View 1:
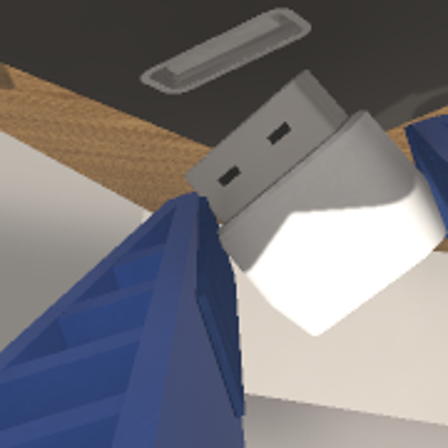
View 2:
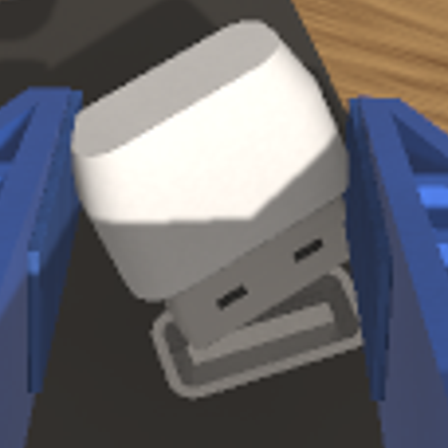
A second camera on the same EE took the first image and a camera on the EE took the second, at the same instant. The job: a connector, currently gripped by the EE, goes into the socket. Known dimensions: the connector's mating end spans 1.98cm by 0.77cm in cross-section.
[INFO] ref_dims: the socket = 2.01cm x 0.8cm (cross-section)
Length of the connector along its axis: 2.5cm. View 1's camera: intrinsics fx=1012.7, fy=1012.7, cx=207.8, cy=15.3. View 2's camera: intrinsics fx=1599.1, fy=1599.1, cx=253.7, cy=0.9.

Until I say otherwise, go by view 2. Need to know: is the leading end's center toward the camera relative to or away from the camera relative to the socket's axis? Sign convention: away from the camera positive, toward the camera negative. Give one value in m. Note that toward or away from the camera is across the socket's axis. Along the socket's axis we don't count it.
0.0000
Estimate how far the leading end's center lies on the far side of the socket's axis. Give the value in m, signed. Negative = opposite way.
0.0000
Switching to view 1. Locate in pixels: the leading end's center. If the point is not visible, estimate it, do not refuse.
x=244, y=122
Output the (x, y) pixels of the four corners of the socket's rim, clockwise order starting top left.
x=144, y=76, x=278, y=10, x=306, y=30, x=177, y=91
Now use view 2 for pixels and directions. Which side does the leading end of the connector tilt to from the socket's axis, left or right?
right
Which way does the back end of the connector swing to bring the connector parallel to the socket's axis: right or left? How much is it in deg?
right, 27 degrees
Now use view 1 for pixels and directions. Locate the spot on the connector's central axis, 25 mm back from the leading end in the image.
x=379, y=280
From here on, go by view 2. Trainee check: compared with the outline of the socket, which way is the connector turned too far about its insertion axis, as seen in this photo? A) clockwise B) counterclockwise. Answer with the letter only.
B
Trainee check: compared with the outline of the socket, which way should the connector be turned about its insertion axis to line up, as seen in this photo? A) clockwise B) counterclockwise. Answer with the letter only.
A
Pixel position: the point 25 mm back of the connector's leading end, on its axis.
x=172, y=87
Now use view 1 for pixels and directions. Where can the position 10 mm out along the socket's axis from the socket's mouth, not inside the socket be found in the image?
x=244, y=123
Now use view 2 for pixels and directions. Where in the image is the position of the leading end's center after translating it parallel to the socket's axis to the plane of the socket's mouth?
x=262, y=329
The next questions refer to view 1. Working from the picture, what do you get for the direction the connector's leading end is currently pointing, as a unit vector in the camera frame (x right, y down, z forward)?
[-0.65, -0.75, 0.12]
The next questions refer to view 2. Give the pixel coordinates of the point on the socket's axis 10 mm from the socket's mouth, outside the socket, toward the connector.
x=268, y=282
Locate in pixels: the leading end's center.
x=268, y=283
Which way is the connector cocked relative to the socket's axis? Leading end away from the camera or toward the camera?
toward
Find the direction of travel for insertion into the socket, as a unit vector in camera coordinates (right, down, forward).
[-0.06, 0.63, 0.77]
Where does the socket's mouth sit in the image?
x=262, y=329
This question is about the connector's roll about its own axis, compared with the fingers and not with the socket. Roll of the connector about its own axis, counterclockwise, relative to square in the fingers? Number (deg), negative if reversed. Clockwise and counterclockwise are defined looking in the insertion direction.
24
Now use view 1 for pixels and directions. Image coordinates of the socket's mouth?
x=225, y=53
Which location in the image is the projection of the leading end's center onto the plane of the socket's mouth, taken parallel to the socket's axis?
x=225, y=53
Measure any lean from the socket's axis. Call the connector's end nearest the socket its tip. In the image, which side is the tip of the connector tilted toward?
Left
